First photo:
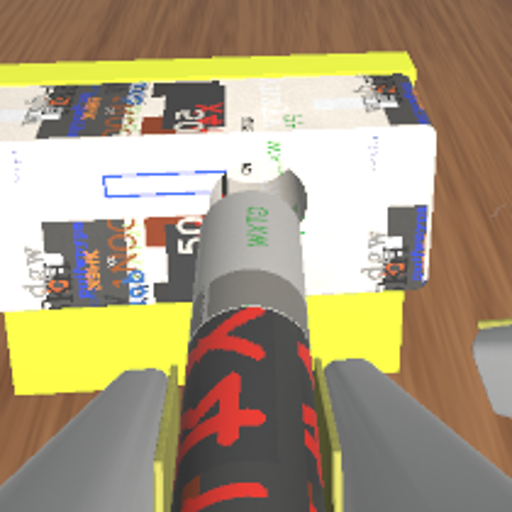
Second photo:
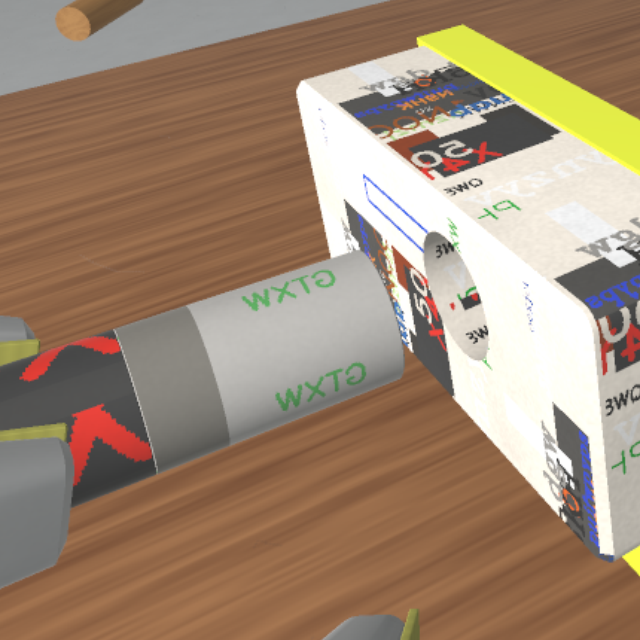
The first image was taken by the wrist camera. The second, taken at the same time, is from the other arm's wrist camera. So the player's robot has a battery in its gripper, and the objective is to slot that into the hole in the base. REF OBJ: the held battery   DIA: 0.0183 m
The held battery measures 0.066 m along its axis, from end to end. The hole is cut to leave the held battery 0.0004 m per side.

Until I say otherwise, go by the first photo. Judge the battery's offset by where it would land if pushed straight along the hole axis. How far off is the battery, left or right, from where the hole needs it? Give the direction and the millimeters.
1.9 mm left

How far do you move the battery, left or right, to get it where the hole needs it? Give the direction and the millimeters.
1.9 mm right

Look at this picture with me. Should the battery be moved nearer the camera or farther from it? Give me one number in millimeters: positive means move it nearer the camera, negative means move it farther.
-0.9 mm

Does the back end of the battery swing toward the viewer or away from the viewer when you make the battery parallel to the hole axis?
Away

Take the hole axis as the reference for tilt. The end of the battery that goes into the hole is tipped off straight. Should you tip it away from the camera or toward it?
toward

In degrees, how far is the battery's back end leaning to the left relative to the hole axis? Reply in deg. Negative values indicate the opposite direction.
2

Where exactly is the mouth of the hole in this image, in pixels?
(258, 203)

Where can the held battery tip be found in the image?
(250, 233)

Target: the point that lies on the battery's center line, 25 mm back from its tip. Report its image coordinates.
(249, 328)

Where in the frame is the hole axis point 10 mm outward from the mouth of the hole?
(260, 235)

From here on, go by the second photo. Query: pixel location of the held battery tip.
(379, 313)

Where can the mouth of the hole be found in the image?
(454, 296)

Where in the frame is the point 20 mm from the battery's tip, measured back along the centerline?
(229, 367)

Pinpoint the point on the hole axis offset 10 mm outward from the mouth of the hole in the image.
(388, 324)

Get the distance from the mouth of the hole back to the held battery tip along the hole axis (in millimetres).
10.3 mm

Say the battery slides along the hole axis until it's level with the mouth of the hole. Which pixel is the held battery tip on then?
(447, 285)

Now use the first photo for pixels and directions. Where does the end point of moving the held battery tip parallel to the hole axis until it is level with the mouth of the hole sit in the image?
(248, 200)
